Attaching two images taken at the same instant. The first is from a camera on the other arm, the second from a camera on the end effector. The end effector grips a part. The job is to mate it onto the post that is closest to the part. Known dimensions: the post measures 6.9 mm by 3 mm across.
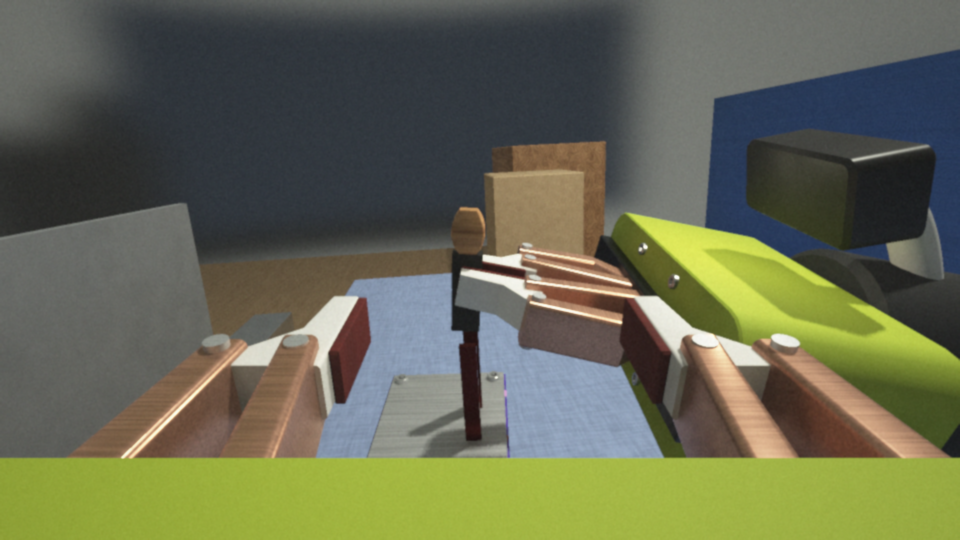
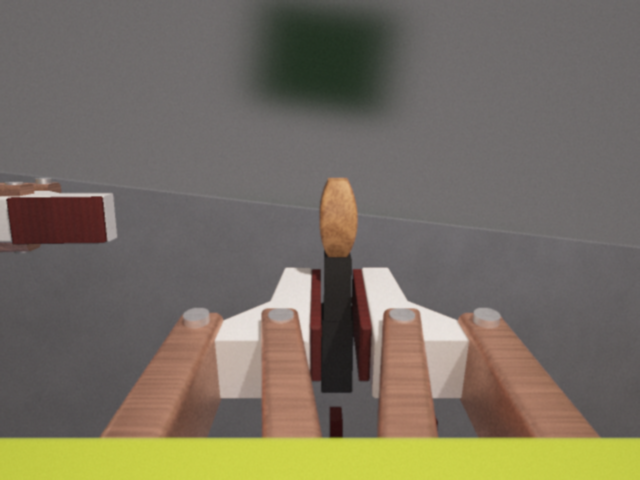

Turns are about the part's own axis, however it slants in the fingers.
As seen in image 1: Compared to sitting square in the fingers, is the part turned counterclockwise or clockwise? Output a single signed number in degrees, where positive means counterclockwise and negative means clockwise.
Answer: 0
